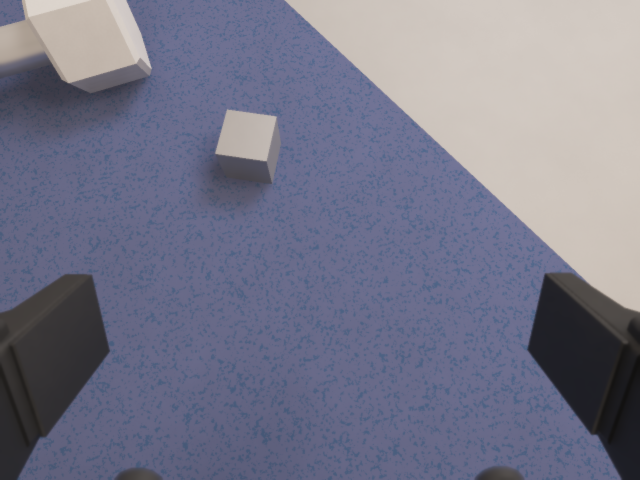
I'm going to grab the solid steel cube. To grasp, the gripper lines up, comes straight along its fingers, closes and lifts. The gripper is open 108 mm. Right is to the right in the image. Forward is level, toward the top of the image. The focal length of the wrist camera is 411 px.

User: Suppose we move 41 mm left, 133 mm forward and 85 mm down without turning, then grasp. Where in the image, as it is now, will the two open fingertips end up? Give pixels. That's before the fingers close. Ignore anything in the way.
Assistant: (144, 89) and (343, 88)

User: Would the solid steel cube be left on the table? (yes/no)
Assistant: yes

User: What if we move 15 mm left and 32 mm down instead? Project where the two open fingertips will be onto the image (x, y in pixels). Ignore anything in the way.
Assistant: (106, 327) and (440, 326)

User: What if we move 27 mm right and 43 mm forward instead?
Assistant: (223, 161) and (605, 160)
